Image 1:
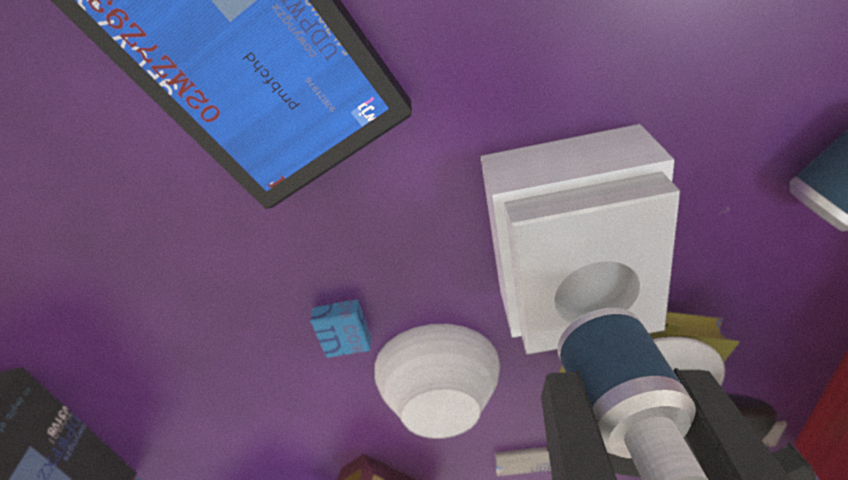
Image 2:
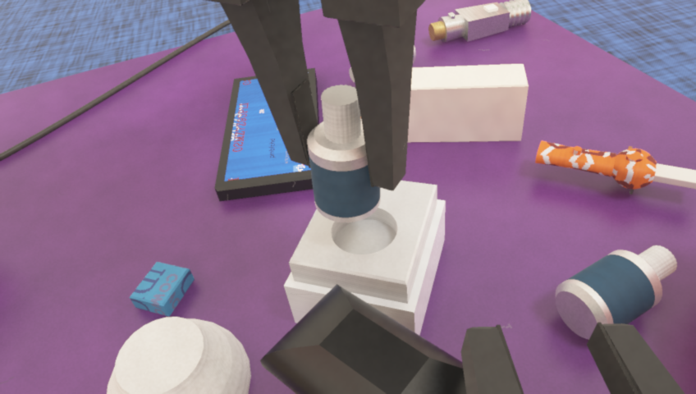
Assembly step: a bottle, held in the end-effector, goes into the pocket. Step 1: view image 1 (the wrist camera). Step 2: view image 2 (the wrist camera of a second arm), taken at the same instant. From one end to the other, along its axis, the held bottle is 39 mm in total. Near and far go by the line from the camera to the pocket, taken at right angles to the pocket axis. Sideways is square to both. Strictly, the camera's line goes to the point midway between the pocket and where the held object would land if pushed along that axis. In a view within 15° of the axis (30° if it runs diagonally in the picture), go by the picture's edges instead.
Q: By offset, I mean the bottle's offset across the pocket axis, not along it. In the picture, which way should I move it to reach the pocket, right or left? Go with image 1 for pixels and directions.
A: right
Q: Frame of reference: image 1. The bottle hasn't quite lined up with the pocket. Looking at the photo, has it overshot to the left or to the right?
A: It has overshot to the left.
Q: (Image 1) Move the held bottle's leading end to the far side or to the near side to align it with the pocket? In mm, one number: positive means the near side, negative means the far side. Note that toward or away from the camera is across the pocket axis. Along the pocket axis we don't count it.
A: 0.0
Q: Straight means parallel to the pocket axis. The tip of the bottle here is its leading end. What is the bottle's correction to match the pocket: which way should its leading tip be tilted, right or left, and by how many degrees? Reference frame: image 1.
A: Right, 3 degrees
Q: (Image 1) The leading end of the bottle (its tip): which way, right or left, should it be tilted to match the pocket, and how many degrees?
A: Right, 3°
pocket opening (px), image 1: (597, 295)
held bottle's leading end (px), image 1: (596, 334)
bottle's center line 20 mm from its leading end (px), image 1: (633, 403)
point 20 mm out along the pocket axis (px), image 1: (625, 355)
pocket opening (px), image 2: (364, 229)
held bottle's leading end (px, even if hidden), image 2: (347, 203)
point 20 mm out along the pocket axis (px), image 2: (358, 182)
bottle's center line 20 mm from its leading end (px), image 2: (344, 153)
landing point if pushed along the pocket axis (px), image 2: (351, 230)
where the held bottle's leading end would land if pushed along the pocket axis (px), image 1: (582, 301)
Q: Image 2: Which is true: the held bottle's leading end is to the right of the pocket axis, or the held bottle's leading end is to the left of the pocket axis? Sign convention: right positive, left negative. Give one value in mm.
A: -3.9
